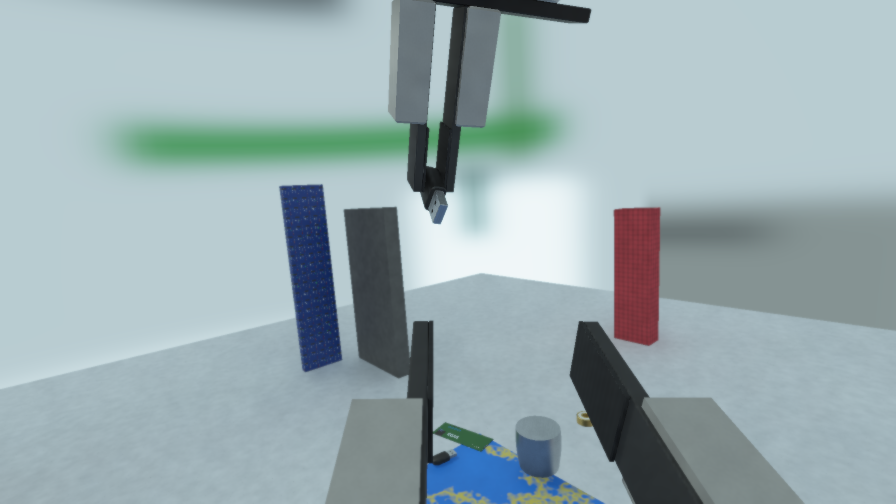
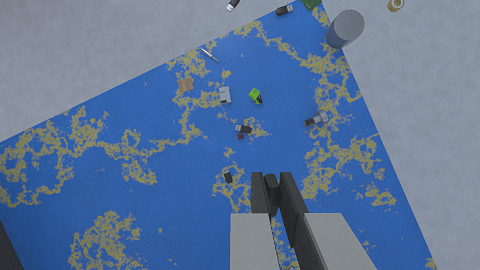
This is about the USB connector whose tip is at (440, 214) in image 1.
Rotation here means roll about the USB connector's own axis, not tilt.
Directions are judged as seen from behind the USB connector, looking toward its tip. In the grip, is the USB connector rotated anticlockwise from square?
yes
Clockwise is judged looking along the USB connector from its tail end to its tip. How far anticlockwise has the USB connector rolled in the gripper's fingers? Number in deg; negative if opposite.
9.1
